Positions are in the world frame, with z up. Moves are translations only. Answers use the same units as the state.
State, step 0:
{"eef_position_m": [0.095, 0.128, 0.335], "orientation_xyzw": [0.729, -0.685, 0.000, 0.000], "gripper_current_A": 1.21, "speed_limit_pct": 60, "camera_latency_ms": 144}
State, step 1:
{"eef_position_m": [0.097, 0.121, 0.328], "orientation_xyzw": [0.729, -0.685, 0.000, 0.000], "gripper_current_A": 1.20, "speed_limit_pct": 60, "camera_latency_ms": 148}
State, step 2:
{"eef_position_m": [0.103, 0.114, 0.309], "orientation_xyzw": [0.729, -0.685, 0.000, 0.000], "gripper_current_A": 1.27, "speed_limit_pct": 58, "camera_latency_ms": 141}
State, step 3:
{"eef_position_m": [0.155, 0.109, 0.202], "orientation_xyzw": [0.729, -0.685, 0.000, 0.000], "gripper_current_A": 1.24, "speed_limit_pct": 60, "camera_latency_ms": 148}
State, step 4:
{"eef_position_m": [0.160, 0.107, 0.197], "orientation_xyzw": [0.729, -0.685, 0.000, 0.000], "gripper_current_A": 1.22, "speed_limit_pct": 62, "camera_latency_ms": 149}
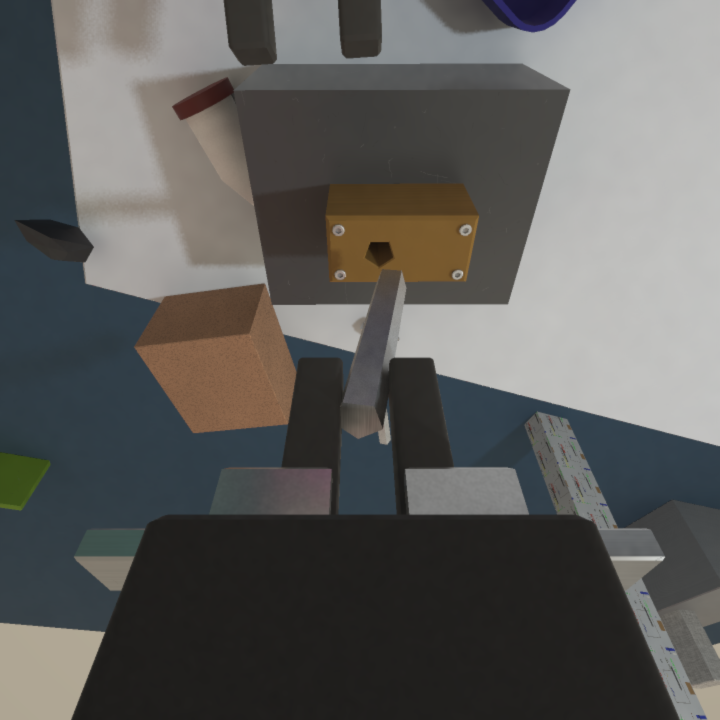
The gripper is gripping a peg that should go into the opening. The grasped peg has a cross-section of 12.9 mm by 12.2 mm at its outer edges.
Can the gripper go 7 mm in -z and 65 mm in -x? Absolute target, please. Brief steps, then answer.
Now at [0.160, 0.107, 0.197]
Move by [-0.065, 0.000, -0.007]
x: 0.160 - 0.065 = 0.095
y: 0.107 + 0.000 = 0.107
z: 0.197 - 0.007 = 0.190
So: [0.095, 0.107, 0.190]
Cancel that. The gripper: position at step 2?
[0.103, 0.114, 0.309]
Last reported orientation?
[0.729, -0.685, 0.000, 0.000]
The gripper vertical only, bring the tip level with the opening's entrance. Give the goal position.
[0.160, 0.107, 0.172]
